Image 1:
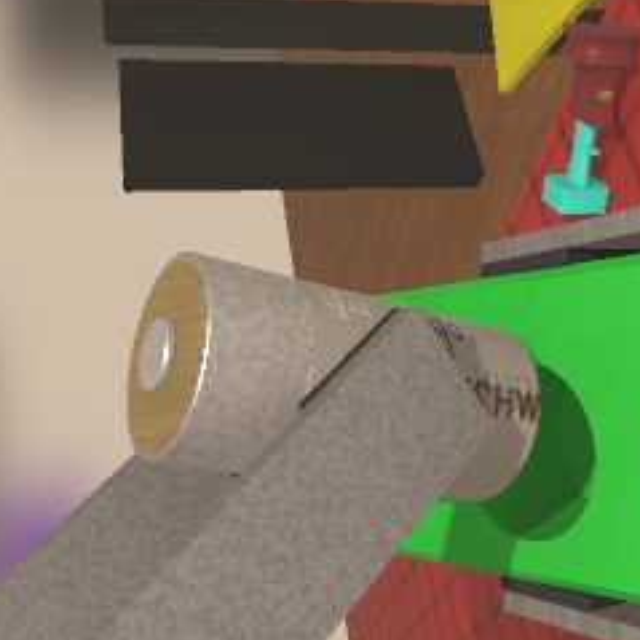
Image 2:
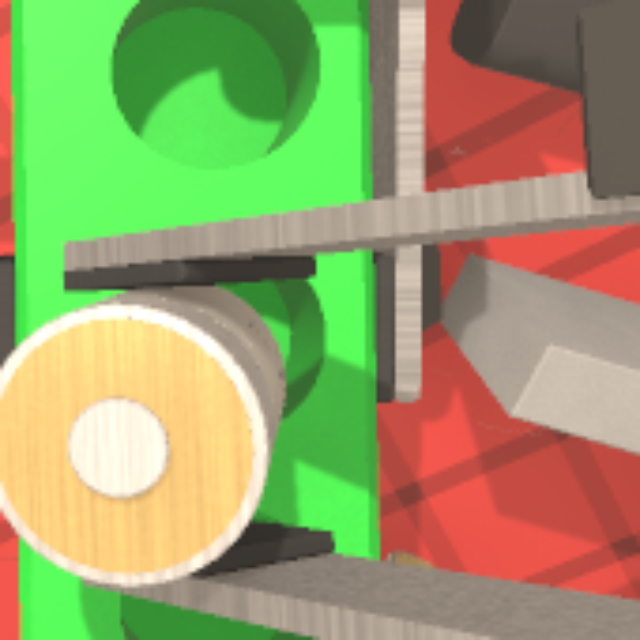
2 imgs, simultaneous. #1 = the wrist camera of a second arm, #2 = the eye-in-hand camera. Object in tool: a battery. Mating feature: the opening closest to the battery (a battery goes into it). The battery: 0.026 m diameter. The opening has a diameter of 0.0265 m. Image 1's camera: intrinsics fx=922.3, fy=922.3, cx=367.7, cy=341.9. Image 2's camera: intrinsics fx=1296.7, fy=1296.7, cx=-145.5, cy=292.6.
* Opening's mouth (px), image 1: [523, 450]
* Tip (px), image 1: [480, 413]
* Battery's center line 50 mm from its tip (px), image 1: [162, 355]
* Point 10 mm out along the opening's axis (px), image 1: [473, 457]
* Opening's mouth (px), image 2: [219, 337]
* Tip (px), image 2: [178, 380]
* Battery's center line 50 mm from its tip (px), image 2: [119, 446]
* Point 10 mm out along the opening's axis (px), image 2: [231, 338]
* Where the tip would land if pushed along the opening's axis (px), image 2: [176, 379]
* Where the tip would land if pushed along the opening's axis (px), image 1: [494, 412]
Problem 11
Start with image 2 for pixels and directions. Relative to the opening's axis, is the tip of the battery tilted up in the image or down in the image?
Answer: Up
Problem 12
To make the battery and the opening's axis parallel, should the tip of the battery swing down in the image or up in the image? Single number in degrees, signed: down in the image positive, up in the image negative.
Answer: 4
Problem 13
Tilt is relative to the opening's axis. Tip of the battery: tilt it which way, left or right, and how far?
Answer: 12° to the left
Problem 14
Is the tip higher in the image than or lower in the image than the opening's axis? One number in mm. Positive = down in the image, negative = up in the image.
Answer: 6
